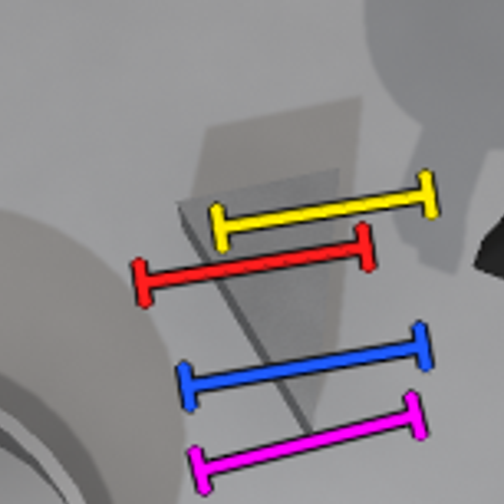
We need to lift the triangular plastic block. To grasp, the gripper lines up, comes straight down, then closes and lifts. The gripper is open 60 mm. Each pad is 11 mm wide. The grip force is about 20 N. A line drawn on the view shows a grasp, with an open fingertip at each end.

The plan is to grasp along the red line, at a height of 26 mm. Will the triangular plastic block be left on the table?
No
